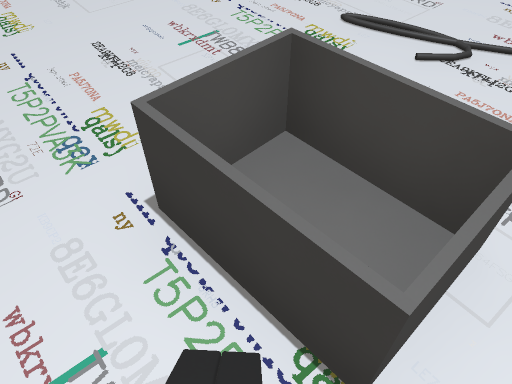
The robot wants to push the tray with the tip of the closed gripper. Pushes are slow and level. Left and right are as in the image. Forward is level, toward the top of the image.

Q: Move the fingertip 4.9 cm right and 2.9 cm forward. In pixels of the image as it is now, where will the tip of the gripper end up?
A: [402, 265]

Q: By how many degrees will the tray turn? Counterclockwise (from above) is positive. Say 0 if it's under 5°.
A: 18

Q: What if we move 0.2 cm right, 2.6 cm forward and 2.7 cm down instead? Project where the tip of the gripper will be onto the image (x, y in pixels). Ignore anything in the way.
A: [236, 319]
